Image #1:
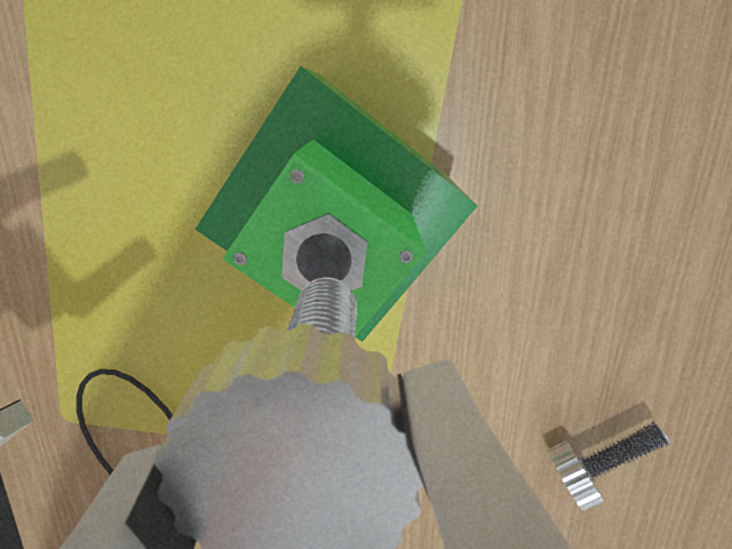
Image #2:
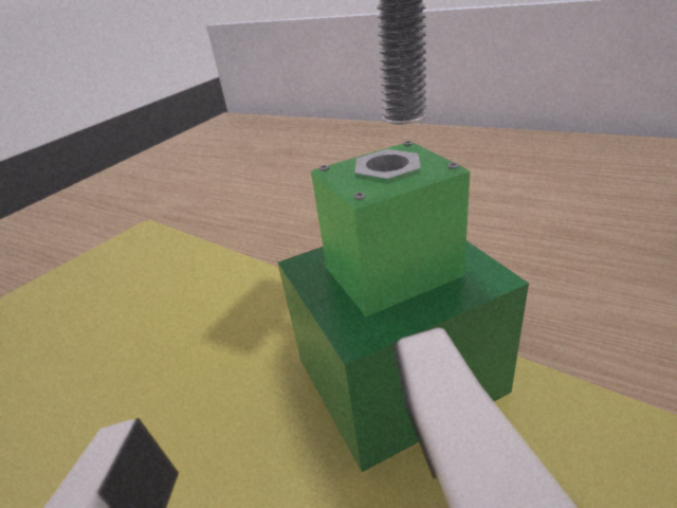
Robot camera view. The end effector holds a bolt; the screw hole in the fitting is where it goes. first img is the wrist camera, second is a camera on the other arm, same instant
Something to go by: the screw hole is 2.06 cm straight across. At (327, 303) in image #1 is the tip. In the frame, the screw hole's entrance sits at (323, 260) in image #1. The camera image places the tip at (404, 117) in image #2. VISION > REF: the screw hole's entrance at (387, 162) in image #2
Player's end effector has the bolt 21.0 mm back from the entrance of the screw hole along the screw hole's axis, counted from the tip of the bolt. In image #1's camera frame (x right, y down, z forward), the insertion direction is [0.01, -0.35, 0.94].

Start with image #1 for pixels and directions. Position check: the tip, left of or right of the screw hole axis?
Right
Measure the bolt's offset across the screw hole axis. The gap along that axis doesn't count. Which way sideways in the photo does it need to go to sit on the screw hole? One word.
left
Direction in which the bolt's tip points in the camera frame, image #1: [0.01, -0.35, 0.94]
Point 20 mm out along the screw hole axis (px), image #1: (318, 279)
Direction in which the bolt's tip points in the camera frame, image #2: [0.11, 0.82, 0.56]
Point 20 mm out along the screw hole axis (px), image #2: (384, 121)
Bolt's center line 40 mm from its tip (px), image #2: (401, 17)
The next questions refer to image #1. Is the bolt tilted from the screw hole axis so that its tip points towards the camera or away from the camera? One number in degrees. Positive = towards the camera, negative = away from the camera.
0
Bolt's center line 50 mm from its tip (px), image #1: (309, 390)
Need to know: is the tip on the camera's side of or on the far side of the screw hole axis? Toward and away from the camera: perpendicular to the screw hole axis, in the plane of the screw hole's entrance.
Far side
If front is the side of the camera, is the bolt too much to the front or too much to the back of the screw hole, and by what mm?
Too much to the back, 7.2 mm.
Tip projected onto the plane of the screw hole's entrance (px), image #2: (405, 161)
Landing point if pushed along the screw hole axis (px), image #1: (332, 280)
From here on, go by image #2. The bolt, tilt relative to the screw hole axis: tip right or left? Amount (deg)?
0°
